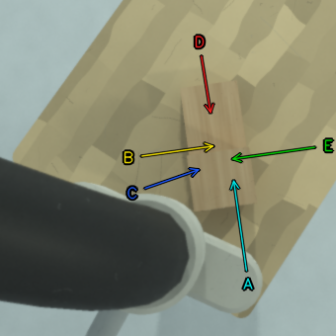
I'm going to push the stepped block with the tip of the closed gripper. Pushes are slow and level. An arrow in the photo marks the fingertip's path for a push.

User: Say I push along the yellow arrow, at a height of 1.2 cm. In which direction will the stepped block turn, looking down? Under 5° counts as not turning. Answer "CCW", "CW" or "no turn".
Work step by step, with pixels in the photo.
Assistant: The push goes from [141, 156] to [212, 146].
In the photo, it goes mostly right.
The center of mass is at [219, 162].
The push's line passes above the center of mass.
Pushing right, above the center of mass, turns it clockwise.
Answer: CW
